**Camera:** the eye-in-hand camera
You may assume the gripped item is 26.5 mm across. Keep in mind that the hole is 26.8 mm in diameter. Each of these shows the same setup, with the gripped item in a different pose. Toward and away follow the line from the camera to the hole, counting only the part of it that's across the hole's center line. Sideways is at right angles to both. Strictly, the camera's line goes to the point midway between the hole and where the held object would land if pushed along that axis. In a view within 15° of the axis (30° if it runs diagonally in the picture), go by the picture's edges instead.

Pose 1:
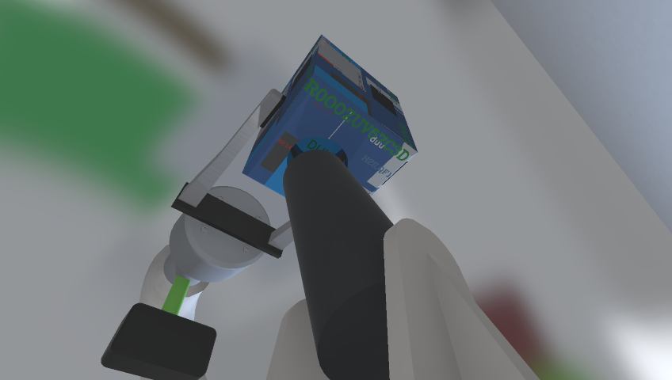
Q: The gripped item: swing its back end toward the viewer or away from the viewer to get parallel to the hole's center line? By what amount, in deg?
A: 17.0° away
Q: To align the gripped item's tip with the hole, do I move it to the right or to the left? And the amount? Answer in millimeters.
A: 0.0 mm
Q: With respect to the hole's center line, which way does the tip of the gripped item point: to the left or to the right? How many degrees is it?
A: 11.6° left
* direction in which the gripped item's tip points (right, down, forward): [-0.22, -0.38, 0.90]

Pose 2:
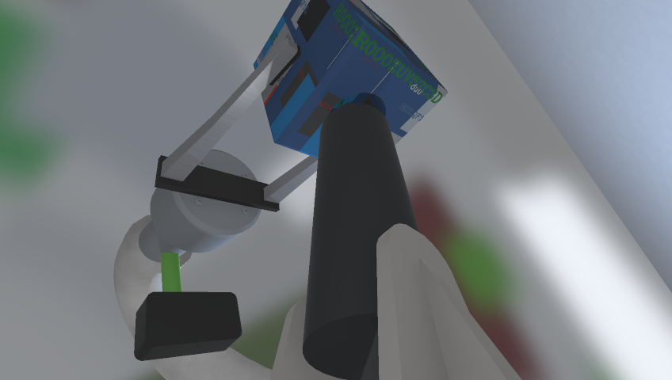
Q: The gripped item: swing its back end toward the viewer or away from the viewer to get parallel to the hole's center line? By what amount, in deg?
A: 19.8° away
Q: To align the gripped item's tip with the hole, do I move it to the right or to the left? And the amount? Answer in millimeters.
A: 3.3 mm right
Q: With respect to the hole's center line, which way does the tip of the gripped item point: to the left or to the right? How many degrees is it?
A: 9.7° right
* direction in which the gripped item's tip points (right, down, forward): [0.00, -0.62, 0.78]

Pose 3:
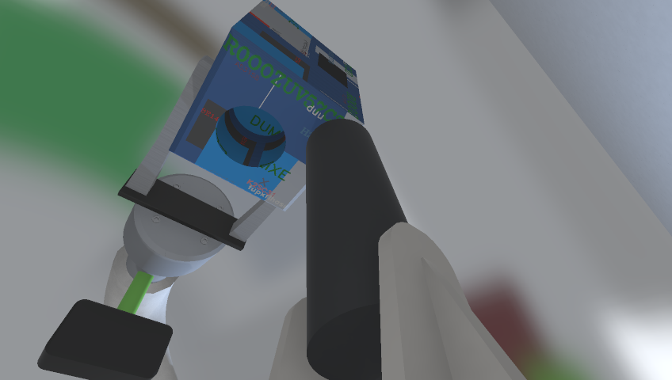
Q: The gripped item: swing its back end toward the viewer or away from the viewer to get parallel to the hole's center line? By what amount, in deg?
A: 6.1° away
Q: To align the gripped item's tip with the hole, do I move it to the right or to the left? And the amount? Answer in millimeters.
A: 34.3 mm left
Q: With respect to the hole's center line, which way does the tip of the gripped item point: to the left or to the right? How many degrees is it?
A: 3.1° left
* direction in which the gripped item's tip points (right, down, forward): [-0.08, -0.55, 0.83]

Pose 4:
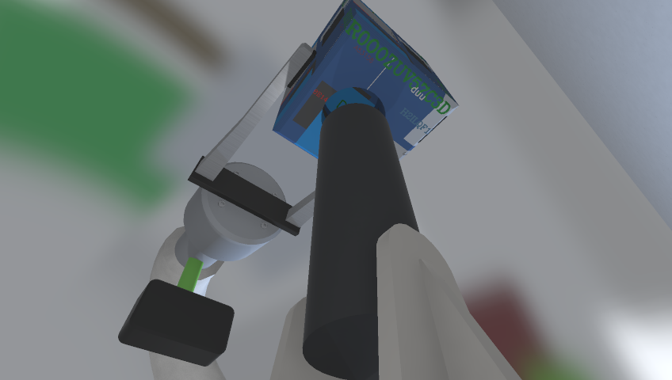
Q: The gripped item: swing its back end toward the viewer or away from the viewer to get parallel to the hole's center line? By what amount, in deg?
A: 0.0°
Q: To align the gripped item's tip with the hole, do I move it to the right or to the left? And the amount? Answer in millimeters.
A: 0.0 mm
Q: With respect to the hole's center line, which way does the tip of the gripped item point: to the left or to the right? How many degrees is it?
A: 0.0°
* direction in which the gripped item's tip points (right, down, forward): [0.00, -0.62, 0.78]

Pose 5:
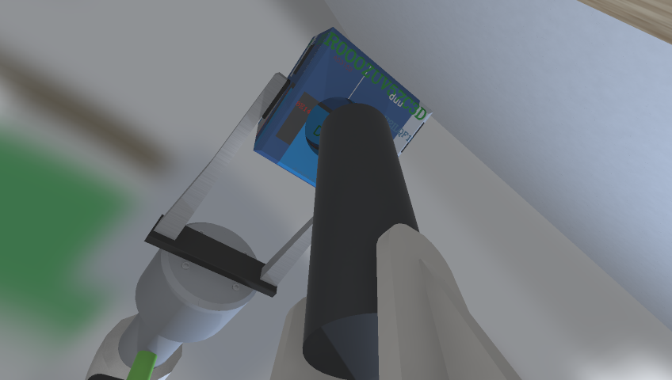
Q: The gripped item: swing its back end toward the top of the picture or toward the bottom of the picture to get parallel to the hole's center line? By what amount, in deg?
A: 15.9° up
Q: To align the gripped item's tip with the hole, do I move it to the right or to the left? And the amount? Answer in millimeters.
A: 4.3 mm left
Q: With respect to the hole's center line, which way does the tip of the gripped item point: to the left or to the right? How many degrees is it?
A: 10.4° right
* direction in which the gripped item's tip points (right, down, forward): [0.00, -0.62, 0.78]

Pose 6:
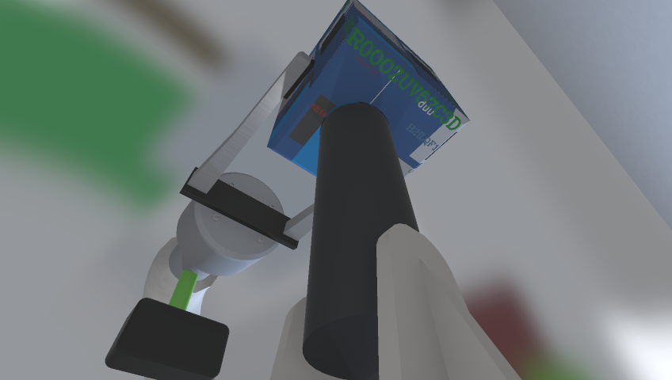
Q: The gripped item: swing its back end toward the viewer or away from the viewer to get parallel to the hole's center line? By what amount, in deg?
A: 0.0°
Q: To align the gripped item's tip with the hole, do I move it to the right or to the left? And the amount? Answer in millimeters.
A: 0.0 mm
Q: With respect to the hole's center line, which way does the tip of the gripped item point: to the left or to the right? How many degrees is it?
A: 0.0°
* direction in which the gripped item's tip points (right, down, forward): [0.00, -0.62, 0.78]

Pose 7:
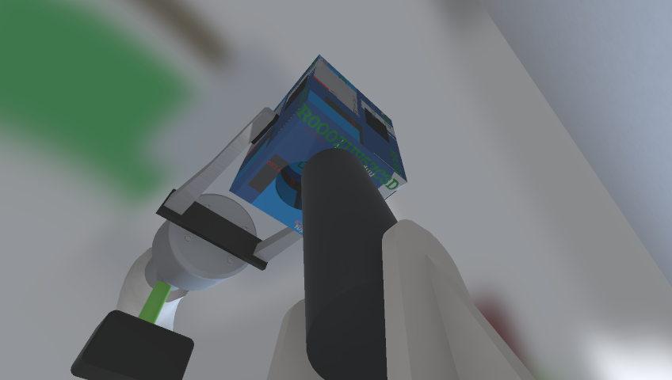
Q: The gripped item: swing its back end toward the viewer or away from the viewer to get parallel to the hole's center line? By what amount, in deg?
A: 15.6° away
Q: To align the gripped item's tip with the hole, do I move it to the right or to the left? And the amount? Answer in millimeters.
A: 11.2 mm left
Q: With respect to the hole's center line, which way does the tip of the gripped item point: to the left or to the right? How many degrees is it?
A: 6.1° left
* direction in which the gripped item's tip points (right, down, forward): [-0.11, -0.39, 0.92]

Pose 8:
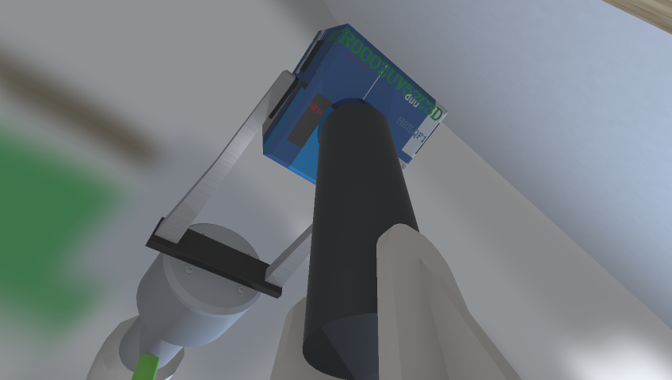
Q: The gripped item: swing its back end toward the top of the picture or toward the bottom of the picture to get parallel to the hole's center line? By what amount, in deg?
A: 14.1° up
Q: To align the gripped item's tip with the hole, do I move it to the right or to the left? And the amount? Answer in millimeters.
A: 0.0 mm
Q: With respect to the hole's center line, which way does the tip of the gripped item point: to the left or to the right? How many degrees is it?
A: 12.1° right
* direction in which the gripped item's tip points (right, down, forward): [0.00, -0.62, 0.78]
